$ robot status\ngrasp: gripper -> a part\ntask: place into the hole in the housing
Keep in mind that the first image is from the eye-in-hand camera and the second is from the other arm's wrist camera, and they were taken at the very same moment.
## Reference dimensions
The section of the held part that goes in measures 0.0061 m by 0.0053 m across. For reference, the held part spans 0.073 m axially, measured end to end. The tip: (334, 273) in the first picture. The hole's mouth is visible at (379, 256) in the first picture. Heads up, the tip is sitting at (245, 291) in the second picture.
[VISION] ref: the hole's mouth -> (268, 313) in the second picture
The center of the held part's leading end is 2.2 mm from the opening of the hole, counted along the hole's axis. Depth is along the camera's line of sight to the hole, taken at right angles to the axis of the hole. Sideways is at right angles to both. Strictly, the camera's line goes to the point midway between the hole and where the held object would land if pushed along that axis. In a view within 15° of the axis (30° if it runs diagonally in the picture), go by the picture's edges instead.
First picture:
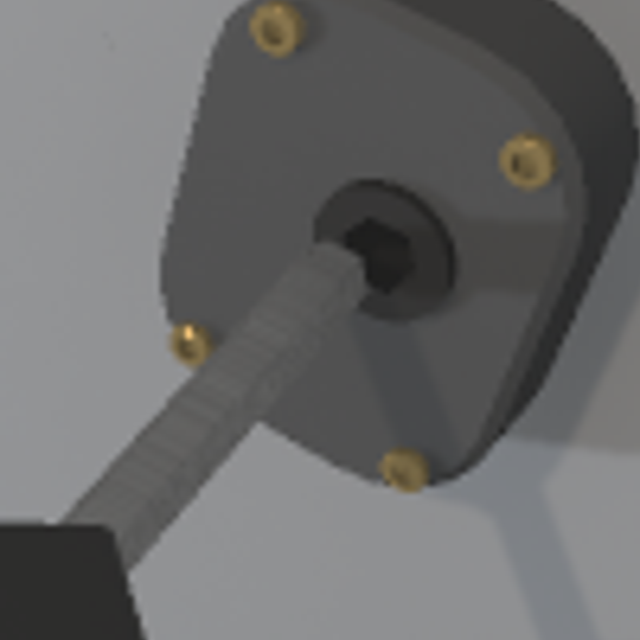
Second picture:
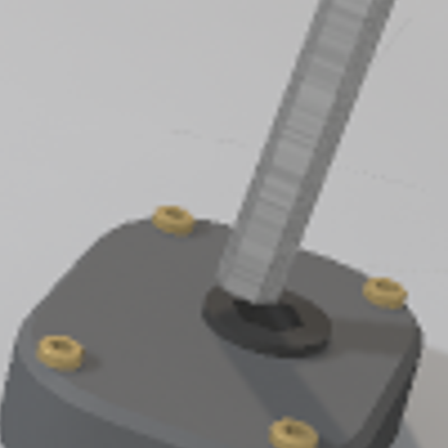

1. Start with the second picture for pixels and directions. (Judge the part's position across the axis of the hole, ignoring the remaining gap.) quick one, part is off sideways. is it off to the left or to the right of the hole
to the left

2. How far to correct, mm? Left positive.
-3 mm

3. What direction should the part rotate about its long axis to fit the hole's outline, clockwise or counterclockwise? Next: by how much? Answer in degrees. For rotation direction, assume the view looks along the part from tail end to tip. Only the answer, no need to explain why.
0 degrees

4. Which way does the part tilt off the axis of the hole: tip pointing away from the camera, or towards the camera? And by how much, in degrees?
6 degrees towards

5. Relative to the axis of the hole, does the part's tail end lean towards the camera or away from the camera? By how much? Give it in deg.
6 degrees away
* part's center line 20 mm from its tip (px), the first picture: (222, 401)
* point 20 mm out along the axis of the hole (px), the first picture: (241, 396)
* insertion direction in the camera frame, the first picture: [0.61, -0.61, 0.51]
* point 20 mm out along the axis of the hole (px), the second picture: (321, 116)
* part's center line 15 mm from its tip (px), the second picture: (302, 143)
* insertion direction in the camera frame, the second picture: [-0.17, 0.90, 0.41]
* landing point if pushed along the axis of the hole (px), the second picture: (239, 312)
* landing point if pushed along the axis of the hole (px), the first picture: (348, 258)

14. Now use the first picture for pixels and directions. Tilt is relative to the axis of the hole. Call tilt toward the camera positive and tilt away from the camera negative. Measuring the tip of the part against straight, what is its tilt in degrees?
-8°

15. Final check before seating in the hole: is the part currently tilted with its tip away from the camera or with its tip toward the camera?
It is tilted with its tip 8° away from the camera.

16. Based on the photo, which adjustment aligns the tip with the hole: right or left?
right

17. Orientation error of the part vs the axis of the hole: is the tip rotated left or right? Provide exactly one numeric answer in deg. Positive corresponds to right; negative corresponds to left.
-2

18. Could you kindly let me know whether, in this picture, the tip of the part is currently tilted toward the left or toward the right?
The tip is tilted toward the left.
